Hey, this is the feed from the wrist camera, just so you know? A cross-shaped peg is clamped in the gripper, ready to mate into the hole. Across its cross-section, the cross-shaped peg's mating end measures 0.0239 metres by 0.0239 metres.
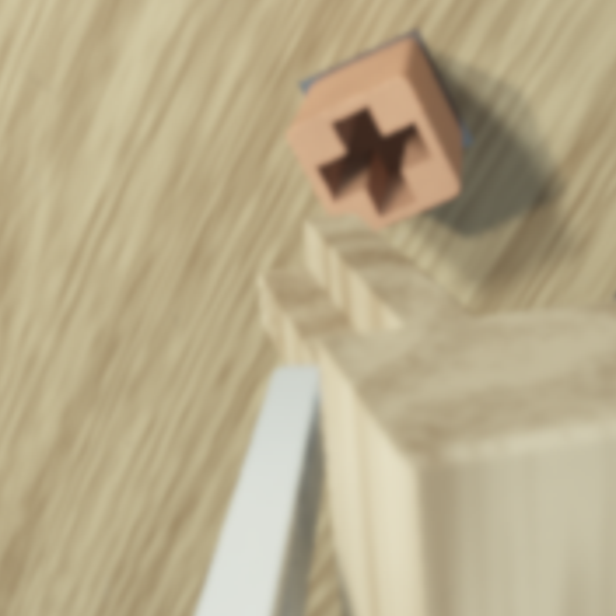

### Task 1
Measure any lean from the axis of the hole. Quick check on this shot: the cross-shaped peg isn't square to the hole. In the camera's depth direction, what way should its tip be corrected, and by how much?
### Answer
Toward the camera, 12°
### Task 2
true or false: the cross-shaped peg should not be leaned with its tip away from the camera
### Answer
true
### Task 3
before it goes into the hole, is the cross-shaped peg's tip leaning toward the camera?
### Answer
no
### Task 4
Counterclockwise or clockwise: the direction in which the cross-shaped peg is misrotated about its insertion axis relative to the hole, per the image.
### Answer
clockwise
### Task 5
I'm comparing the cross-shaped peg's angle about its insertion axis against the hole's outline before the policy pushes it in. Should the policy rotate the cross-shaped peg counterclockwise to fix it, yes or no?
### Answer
Yes.
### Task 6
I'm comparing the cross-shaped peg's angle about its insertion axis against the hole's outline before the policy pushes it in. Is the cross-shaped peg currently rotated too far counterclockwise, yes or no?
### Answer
No.
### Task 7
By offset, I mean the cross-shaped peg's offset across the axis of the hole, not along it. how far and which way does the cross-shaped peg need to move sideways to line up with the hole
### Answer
1.4 mm right
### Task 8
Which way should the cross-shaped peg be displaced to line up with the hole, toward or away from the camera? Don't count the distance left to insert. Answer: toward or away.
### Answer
away
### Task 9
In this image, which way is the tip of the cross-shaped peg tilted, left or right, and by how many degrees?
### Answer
Left, 16 degrees
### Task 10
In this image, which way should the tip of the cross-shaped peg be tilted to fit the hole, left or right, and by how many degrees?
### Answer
Right, 16 degrees
